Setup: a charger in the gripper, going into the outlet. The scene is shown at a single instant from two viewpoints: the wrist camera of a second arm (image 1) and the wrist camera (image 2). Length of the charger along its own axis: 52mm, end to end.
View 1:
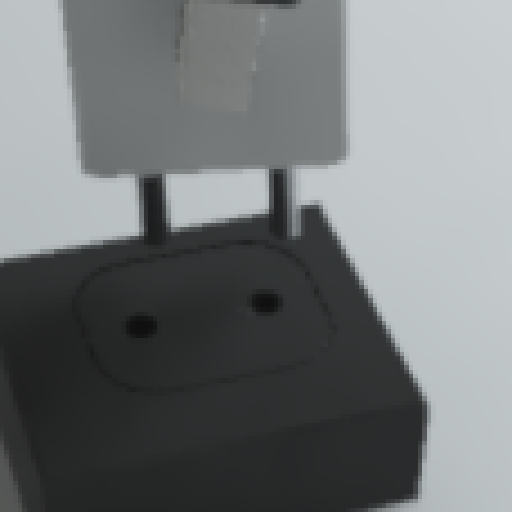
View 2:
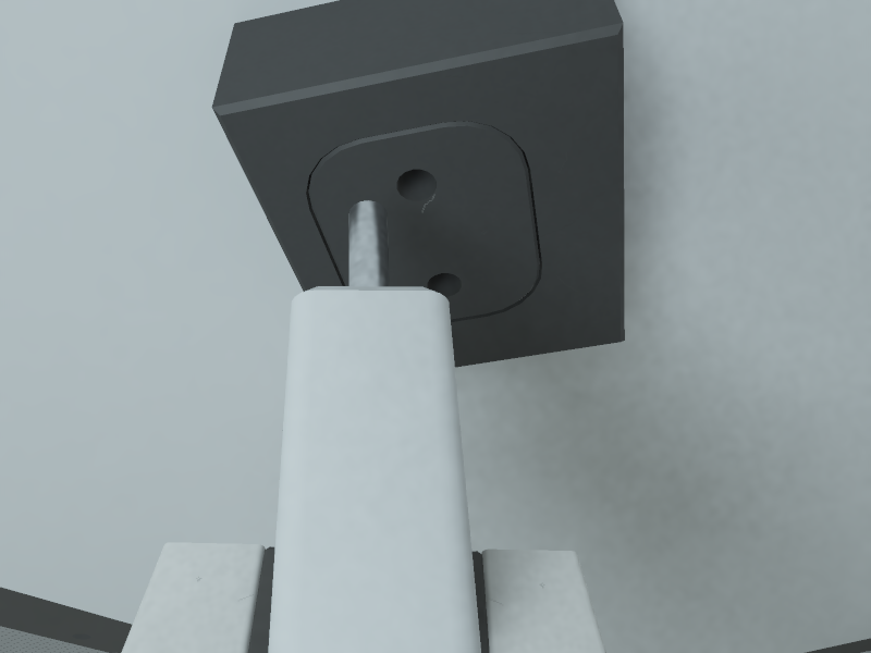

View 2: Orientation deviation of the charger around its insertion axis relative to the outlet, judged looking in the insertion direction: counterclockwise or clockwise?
clockwise
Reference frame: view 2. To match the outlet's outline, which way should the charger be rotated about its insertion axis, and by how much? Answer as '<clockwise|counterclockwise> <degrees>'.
counterclockwise 16
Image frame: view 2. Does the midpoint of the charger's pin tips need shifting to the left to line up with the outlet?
No
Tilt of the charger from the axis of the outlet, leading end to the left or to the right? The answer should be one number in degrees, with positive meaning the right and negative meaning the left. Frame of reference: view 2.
-1
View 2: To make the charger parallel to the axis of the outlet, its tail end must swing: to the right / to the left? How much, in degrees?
1° left
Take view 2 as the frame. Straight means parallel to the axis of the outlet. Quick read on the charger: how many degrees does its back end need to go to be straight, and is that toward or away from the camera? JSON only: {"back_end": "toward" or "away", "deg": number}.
{"back_end": "toward", "deg": 4}
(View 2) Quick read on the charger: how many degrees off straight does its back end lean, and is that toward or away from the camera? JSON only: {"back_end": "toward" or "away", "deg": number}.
{"back_end": "away", "deg": 4}
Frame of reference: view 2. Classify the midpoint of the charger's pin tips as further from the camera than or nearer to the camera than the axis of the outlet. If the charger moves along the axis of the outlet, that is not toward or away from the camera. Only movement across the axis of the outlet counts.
Nearer
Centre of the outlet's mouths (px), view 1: (203, 314)
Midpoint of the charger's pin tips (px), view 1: (220, 235)
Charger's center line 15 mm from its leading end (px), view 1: (215, 158)
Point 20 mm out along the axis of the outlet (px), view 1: (206, 210)
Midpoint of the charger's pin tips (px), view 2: (367, 264)
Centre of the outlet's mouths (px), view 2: (431, 238)
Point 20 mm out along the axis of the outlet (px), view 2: (438, 354)
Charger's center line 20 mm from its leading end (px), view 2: (368, 402)
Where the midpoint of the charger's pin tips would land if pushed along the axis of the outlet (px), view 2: (368, 222)
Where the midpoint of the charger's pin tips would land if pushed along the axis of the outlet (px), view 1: (219, 275)
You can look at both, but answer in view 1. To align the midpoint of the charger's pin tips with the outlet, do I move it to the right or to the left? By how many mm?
2 mm left
